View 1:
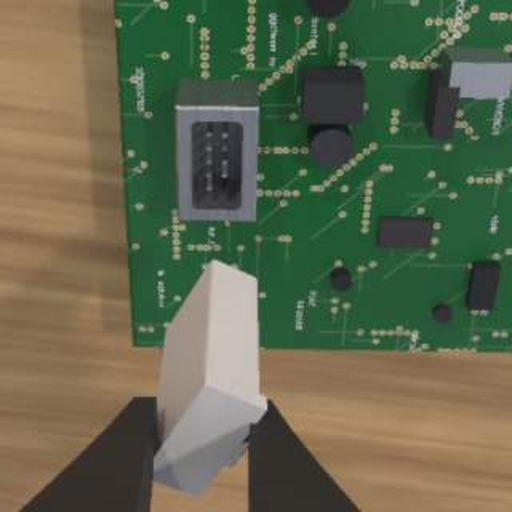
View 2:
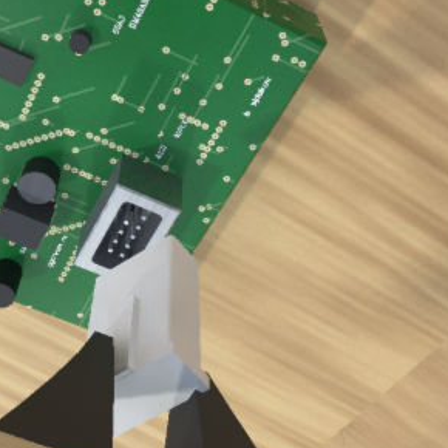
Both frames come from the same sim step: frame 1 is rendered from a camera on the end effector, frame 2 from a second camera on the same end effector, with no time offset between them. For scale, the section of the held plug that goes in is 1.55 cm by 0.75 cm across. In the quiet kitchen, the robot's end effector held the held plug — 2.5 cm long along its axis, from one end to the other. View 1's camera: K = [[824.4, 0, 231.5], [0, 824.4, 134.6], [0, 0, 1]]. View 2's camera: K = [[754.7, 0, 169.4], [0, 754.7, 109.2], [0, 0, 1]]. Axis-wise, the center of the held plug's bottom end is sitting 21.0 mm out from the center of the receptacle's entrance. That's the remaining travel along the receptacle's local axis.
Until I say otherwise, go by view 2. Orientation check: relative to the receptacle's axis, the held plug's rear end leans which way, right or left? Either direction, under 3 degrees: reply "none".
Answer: none
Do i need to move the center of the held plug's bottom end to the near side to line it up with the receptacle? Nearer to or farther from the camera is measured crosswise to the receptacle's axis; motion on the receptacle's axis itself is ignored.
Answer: No
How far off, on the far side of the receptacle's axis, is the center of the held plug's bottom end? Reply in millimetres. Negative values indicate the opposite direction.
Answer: -10.7
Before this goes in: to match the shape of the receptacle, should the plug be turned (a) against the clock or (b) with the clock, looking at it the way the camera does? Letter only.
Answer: a
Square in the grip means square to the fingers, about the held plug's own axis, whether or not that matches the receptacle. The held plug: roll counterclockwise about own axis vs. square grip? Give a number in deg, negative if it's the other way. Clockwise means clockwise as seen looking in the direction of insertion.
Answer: -28
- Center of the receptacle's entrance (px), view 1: (216, 167)
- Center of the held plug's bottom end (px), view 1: (210, 305)
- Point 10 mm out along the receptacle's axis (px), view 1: (215, 198)
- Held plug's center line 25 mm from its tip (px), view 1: (202, 441)
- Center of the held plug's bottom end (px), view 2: (146, 271)
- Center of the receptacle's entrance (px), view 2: (126, 239)
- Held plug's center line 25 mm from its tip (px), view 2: (138, 396)
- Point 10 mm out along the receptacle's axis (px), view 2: (121, 274)
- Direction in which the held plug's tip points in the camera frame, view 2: [0.02, -0.46, 0.89]
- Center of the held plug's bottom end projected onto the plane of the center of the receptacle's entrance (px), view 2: (153, 195)
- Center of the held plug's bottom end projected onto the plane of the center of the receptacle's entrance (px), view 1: (214, 226)
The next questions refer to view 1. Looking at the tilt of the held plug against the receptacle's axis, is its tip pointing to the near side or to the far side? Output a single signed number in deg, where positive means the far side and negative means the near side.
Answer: -1
